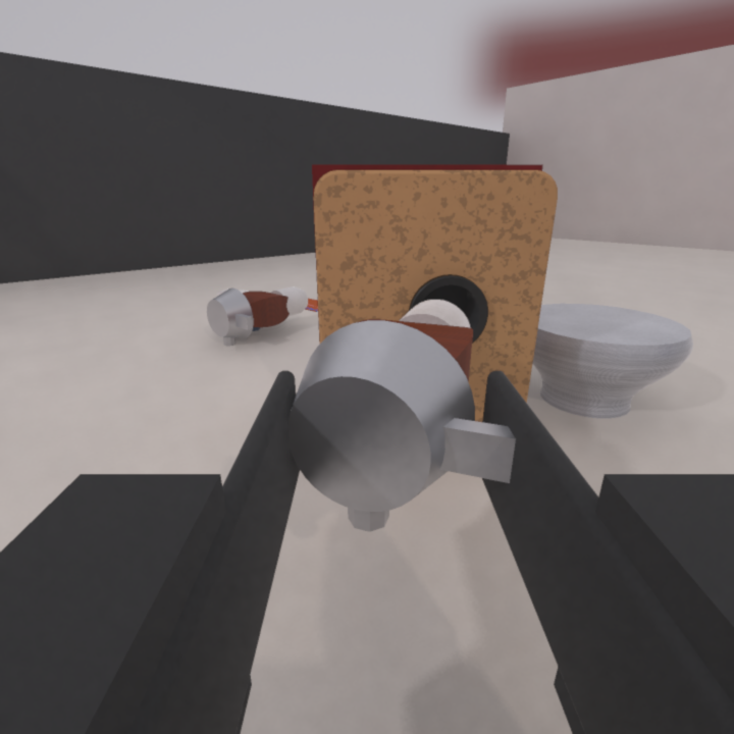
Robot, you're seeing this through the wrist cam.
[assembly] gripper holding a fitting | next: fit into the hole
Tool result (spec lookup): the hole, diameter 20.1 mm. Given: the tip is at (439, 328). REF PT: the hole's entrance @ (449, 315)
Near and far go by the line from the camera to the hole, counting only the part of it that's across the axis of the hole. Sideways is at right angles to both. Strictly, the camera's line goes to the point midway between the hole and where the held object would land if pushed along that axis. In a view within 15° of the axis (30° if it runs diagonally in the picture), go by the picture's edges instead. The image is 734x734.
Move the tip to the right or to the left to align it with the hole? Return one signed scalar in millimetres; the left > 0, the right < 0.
-4.6
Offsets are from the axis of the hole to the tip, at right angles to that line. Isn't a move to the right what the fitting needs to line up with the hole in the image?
Yes
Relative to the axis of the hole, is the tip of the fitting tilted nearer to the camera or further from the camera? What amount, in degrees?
11° further
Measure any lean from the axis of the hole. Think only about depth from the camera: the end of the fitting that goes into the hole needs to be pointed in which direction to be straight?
Toward the camera
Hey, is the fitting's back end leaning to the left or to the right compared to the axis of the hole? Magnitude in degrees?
16° left
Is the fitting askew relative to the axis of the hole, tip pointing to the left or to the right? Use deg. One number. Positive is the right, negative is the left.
16
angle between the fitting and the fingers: 19°
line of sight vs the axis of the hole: 18°
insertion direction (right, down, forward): [0.00, -0.37, 0.93]
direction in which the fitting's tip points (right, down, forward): [0.33, -0.34, 0.88]
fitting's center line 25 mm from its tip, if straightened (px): (455, 358)
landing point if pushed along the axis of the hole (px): (433, 317)
